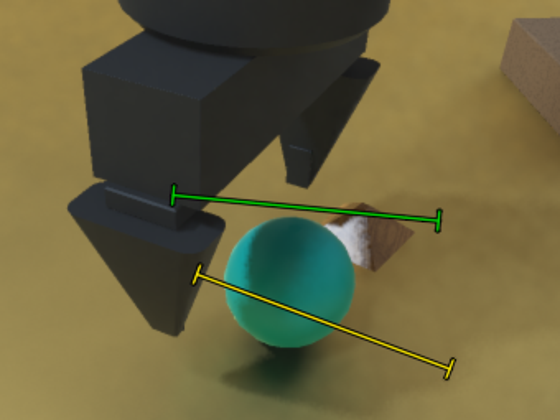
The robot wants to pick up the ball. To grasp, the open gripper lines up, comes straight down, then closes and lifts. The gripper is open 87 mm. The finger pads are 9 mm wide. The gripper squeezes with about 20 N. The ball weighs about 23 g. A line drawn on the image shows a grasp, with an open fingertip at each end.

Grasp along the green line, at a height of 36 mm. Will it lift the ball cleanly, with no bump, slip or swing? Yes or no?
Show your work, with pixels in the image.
Open fingertips: (173, 195) and (438, 220)
Way in: clear.
Between the pads: nothing. They close 2 mm short of it.
Answer: No
